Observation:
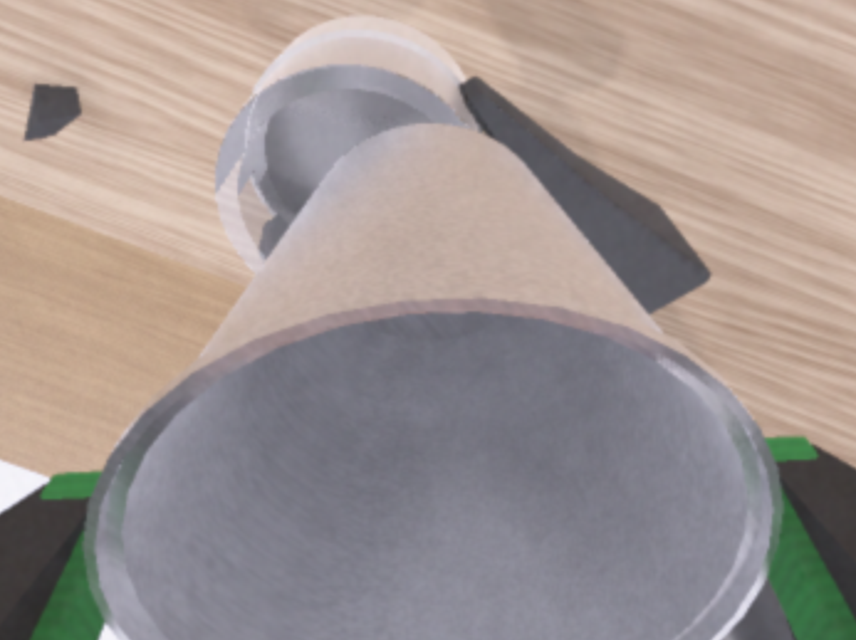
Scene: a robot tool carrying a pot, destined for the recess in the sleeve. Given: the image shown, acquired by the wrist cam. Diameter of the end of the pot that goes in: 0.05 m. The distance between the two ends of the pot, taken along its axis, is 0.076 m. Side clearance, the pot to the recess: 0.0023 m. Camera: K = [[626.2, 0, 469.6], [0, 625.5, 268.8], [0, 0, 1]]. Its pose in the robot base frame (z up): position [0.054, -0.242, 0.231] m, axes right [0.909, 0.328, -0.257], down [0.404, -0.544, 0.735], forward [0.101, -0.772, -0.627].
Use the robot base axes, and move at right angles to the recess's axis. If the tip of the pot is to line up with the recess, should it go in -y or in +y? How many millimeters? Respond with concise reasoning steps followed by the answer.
Move right ≈ -17.0 mm, along [0.94, 0.18, -0.28]
Move away from the camera ≈ 3.7 mm, along [0.28, -0.89, 0.36]
y: -17.0 × 0.18 + 3.7 × -0.89 = -6.4 mm
Answer: 6.4 mm -y

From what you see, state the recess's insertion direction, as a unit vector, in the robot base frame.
[-0.19, -0.41, -0.89]

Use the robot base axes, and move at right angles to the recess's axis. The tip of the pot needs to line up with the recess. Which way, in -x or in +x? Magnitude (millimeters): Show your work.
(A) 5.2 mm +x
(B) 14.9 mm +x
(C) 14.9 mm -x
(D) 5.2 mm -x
Move right ≈ -17.0 mm, along [0.94, 0.18, -0.28]
Move away from the camera ≈ 3.7 mm, along [0.28, -0.89, 0.36]
x: -17.0 × 0.94 + 3.7 × 0.28 = -14.9 mm
Answer: C

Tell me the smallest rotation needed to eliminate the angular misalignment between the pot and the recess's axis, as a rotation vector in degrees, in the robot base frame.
[1, 0, 0]

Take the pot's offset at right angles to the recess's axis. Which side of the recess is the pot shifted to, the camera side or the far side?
The camera side, 3.7 mm.

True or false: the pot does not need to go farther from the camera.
False
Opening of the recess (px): (356,204)
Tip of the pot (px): (431,242)
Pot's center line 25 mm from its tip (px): (434,308)
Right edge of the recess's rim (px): (469,213)
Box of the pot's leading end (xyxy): [308, 123, 550, 341]
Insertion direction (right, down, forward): [-0.08, -0.50, 0.86]
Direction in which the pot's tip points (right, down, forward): [-0.07, -0.49, 0.87]
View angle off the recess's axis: 25 deg
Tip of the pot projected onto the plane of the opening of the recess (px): (429,196)
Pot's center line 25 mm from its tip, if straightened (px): (434,310)
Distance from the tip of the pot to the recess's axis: 17.4 mm
